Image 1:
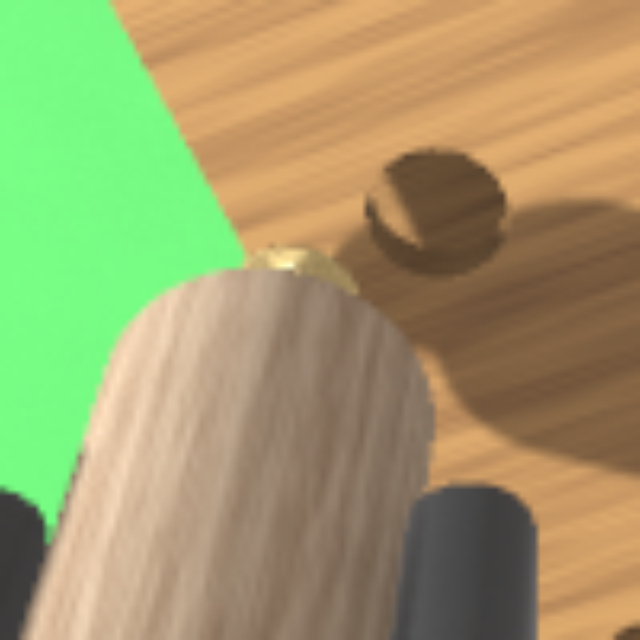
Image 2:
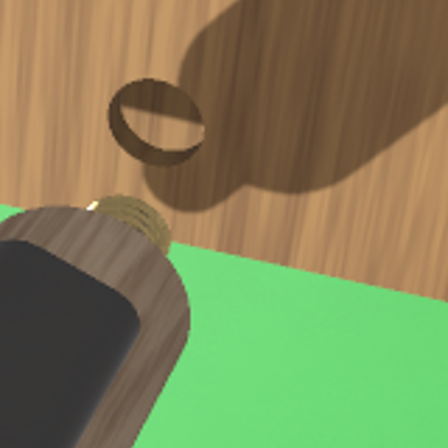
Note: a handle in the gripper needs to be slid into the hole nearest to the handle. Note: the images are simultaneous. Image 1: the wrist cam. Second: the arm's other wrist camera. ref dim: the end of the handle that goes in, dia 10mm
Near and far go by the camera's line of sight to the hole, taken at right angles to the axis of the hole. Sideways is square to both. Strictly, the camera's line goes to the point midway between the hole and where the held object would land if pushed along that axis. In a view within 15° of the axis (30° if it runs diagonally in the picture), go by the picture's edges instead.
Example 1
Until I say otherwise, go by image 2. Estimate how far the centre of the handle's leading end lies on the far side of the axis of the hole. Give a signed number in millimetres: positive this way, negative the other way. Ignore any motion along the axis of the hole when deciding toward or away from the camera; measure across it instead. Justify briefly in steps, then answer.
Image 2: leading end at [126, 233], hole at [155, 123]
Image 1: leading end at [294, 303], hole at [437, 214]
Let g be the gap along the axis, d the offset away from image 2's camera, and s the offset to the right in image 2
s ≈ 4.1 mm
In image 2 it looks 11.7 mm out along the axis: 0.48 g + 0.88 d - 0.02 s = 11.7
In image 1 it looks -9.3 mm across the axis (right is positive): -0.99 d + 0.12 s = -9.3
Solving: g = 6.4 mm, d = 9.9 mm
=> 9.9

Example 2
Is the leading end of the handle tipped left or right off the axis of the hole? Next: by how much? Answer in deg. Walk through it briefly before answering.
Leading end at [126, 233]
10 mm back along its center line: [97, 278]
If it were straight, that would be at [97, 278]
The difference has a component of 0.0 px right
At about 10.14 px/mm, that's 0.0 / 10.14 = 0.0 mm
Its rear end leans asin(0.0 / 10) = 0° that way
=> 0°
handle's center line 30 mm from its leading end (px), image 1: [240, 540]
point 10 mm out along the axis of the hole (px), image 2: [128, 161]
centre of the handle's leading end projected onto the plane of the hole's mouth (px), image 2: [144, 206]
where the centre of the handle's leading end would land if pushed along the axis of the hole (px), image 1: [304, 259]

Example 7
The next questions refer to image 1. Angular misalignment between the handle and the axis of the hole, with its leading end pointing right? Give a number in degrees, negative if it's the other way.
0
